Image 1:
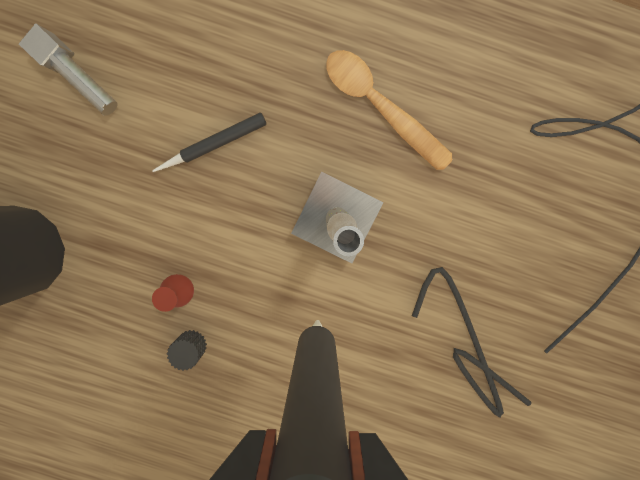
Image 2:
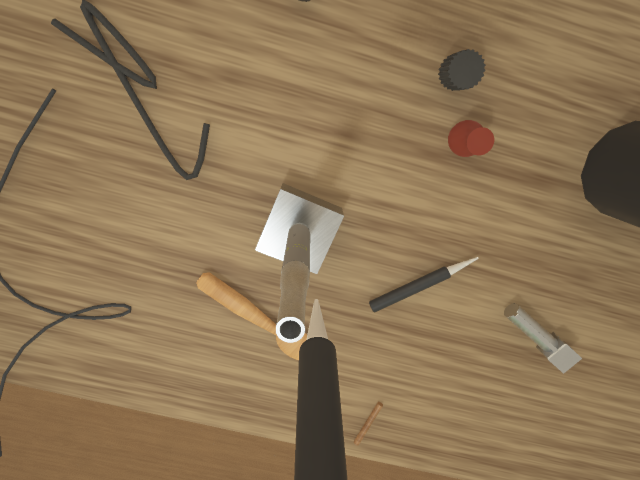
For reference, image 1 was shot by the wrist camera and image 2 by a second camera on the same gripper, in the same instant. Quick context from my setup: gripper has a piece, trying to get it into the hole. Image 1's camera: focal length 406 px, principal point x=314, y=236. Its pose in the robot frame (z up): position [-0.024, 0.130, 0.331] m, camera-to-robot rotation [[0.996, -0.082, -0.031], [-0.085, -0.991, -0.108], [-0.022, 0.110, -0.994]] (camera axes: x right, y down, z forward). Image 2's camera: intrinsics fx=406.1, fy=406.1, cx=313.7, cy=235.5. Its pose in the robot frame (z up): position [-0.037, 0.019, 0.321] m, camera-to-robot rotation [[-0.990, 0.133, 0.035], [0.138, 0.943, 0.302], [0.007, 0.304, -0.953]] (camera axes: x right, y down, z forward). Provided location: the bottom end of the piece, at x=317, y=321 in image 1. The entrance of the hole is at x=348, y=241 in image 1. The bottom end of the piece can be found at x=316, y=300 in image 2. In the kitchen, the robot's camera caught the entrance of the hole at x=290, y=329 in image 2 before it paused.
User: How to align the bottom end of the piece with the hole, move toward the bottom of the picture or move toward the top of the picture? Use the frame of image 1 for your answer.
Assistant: Up
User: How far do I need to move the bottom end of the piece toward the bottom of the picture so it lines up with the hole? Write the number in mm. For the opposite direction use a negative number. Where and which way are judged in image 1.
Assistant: -25.8
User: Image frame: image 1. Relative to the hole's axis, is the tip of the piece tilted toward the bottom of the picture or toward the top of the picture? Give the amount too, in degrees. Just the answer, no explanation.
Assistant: 5.2° down
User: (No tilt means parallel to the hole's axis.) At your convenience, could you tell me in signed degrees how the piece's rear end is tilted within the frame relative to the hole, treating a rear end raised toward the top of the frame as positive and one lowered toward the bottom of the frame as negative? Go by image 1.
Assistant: +5.2°
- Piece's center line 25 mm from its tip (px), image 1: x=316, y=341
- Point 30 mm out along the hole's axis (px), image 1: x=354, y=252
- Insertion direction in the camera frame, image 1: [0.02, -0.11, 0.99]
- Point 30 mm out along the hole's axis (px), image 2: x=286, y=373
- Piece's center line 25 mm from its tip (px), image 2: x=317, y=346
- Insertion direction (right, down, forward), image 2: [-0.01, -0.30, 0.95]
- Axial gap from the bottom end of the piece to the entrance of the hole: 25.0 mm
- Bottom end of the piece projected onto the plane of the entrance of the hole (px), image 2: x=315, y=273
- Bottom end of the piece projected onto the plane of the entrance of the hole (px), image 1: x=318, y=302
